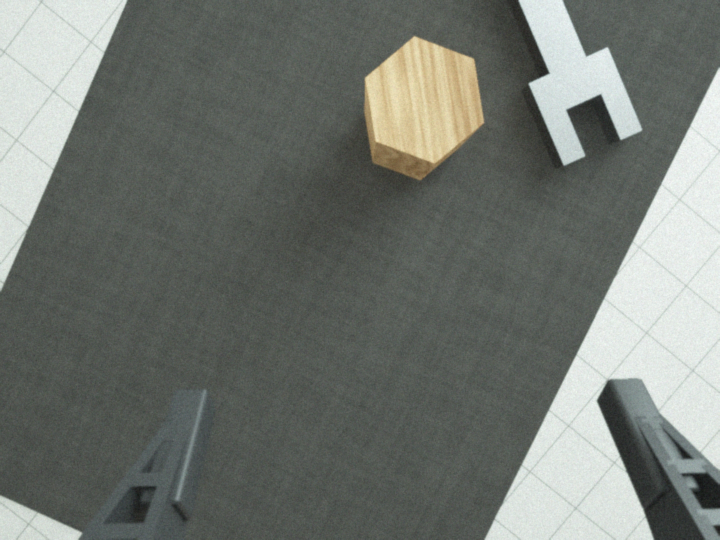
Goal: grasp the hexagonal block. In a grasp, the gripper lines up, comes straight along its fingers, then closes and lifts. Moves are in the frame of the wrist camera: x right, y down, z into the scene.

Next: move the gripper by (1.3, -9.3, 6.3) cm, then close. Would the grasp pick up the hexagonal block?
Yes.

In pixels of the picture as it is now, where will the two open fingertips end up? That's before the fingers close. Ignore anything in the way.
(297, 106) and (550, 99)
